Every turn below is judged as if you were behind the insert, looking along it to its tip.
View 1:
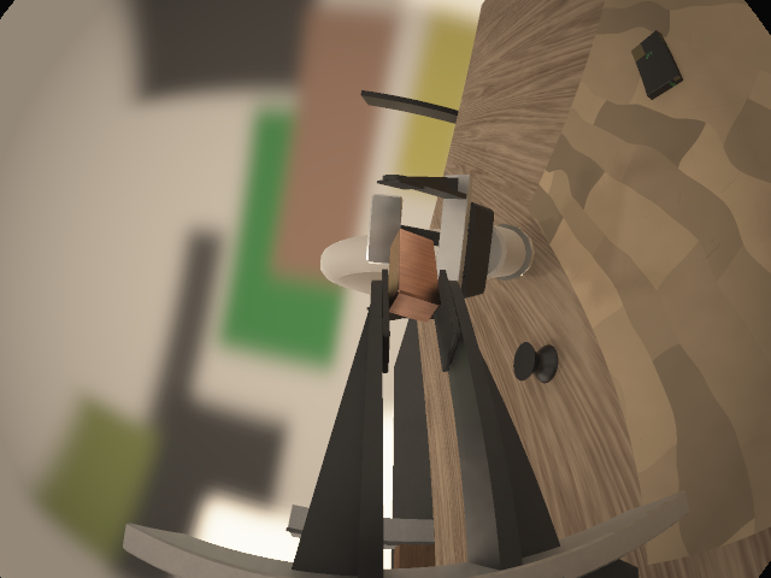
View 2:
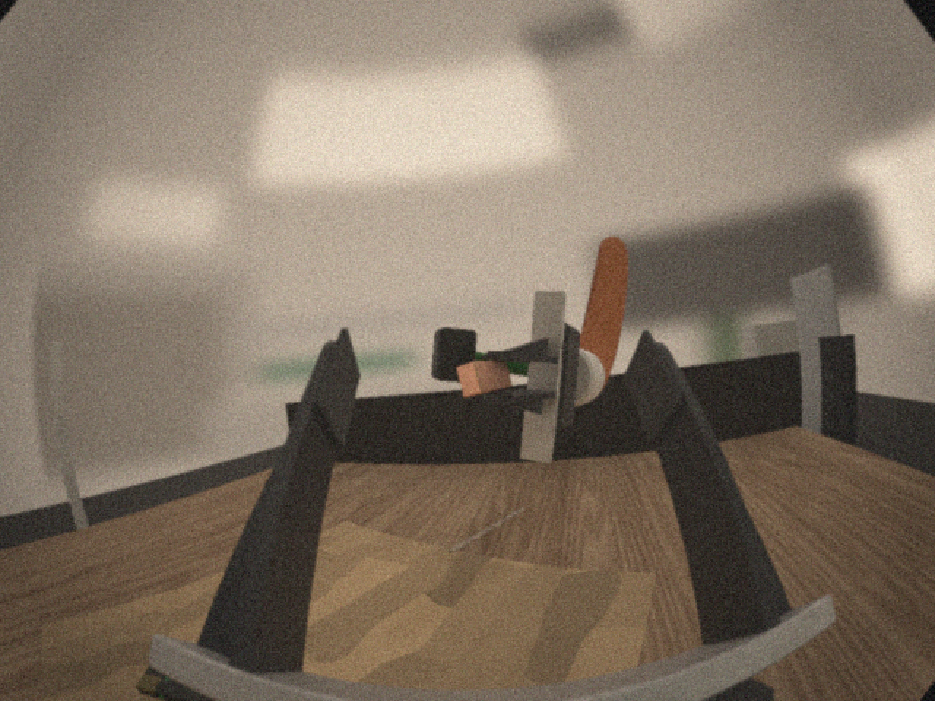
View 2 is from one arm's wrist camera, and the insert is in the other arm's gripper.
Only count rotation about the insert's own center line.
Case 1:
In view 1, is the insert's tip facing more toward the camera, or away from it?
away
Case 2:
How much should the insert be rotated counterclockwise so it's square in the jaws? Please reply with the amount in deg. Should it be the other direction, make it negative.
+20
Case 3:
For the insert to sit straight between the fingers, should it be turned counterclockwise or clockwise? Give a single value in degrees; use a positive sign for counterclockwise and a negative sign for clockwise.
+20
